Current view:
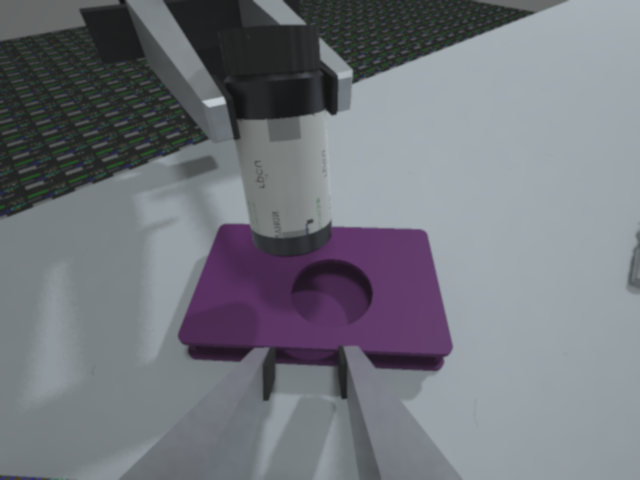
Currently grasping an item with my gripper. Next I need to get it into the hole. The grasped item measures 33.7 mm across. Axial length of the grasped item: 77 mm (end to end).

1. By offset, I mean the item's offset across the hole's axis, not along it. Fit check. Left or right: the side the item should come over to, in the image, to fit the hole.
Right
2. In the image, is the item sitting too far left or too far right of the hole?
Left
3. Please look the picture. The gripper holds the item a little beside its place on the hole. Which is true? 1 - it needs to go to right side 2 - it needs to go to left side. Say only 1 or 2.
1
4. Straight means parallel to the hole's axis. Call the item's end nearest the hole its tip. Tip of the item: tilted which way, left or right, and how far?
1.8° to the right
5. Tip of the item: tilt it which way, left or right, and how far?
1.8° to the left
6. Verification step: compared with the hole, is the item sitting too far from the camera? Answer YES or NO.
YES
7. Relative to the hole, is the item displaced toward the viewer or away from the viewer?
Away from the viewer
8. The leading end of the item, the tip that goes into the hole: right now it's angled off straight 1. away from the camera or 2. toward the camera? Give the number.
2
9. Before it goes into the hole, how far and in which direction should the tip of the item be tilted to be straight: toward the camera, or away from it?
17.9° away from the camera
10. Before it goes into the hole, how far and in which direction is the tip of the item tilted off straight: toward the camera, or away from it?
17.9° toward the camera
